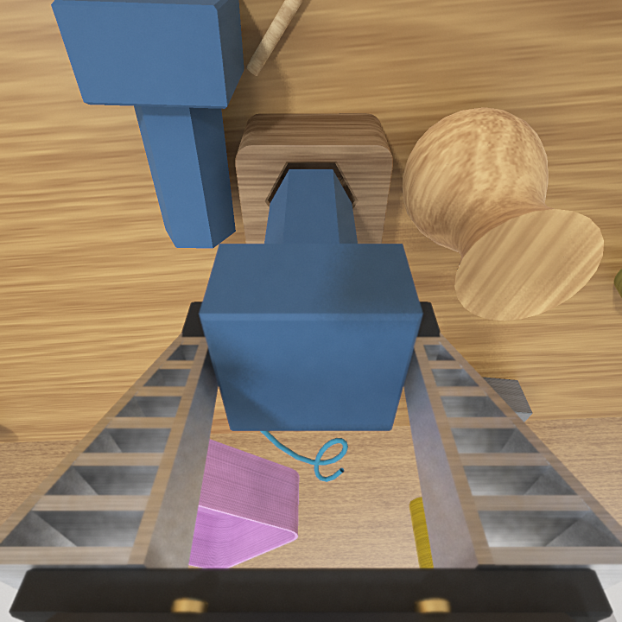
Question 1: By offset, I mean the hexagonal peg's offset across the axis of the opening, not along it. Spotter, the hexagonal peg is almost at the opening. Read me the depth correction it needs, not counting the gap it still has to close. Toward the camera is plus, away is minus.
-1.1 mm
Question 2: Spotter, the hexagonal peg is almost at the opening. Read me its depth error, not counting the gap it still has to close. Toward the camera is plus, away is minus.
+1.1 mm
